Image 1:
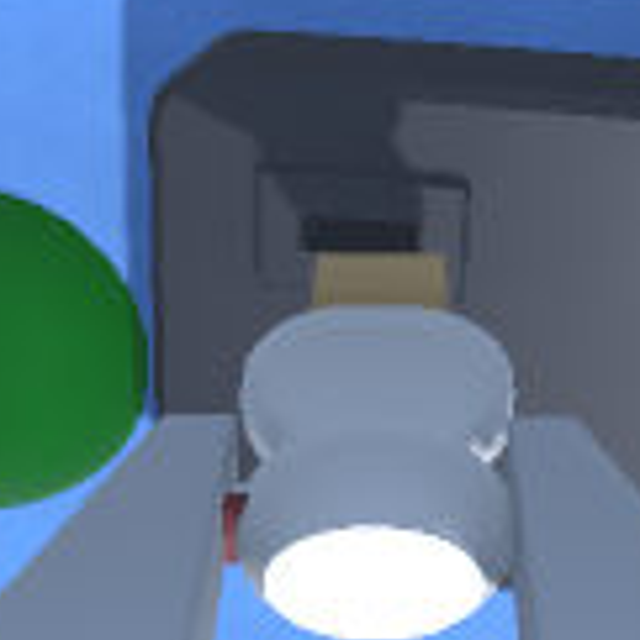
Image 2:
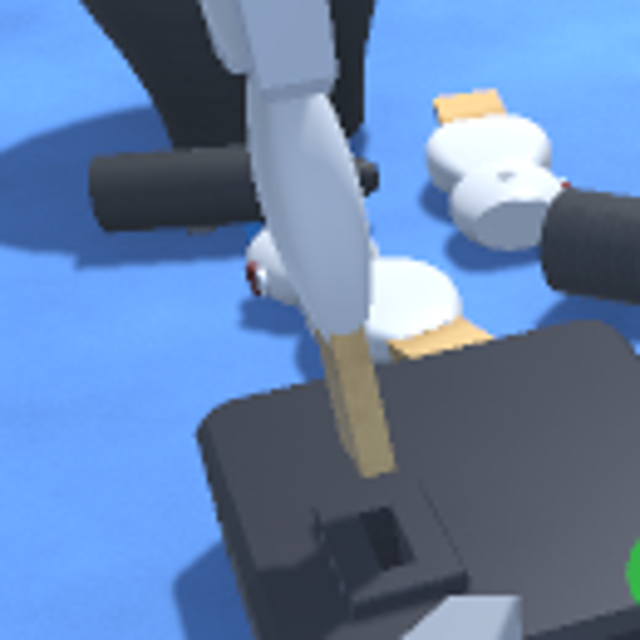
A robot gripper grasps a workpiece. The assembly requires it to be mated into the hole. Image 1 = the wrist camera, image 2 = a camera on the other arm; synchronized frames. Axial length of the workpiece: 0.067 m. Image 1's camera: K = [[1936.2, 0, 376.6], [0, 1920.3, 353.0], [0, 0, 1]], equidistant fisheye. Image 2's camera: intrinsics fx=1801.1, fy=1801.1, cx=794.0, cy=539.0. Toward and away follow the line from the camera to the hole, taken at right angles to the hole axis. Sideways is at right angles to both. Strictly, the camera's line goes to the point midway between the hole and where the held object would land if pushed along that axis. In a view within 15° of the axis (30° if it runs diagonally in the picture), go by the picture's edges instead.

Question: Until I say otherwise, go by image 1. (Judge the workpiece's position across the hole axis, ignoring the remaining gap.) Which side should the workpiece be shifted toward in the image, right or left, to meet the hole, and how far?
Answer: Left, 3.8 mm
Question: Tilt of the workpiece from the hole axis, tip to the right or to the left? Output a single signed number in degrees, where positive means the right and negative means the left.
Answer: -10
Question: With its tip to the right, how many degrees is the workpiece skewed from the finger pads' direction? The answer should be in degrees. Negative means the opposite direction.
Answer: 0
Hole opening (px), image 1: x=359, y=237
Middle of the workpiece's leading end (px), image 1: x=380, y=270
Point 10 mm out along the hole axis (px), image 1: x=340, y=267
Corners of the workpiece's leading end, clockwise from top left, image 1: x=320, y=253, x=440, y=254, x=440, y=287, x=320, y=285
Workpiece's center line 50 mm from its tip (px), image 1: x=376, y=481
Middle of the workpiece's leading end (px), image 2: x=368, y=458
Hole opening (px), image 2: x=387, y=537
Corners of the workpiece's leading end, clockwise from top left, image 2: x=343, y=446, x=373, y=439, x=395, y=470, x=363, y=477
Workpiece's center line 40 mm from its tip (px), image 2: x=293, y=127
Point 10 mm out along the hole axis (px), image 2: x=372, y=467
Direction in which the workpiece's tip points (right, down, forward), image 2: [0.11, 0.91, 0.41]
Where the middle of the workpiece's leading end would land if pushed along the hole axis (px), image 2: x=381, y=519
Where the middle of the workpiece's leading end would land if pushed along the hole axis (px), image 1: x=396, y=242
